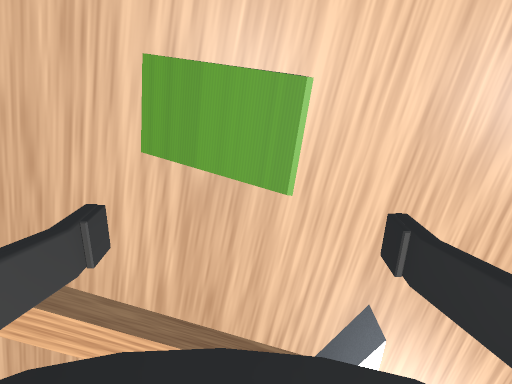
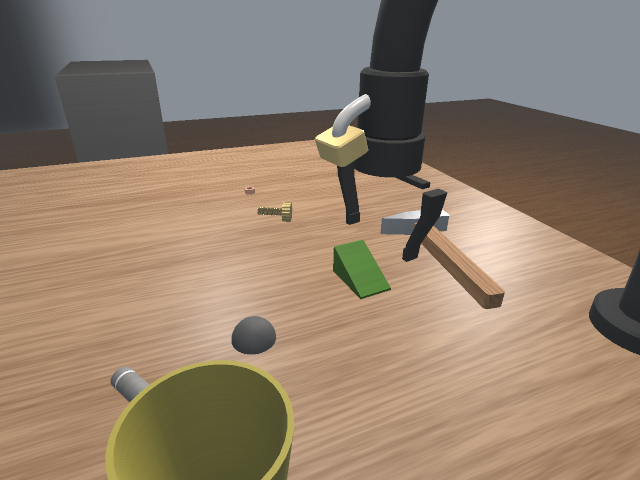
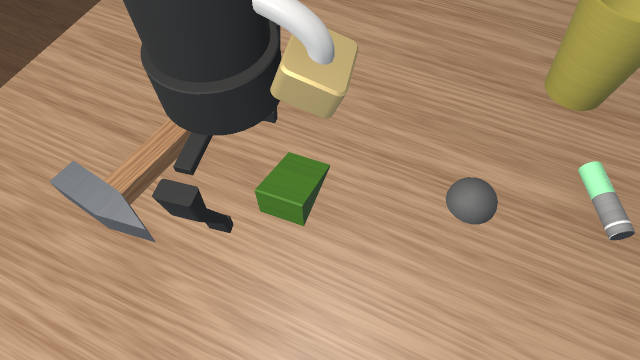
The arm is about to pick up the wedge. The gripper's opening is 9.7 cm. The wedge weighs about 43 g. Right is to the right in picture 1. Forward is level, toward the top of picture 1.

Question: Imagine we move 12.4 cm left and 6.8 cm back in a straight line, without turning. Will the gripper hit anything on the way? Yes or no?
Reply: No
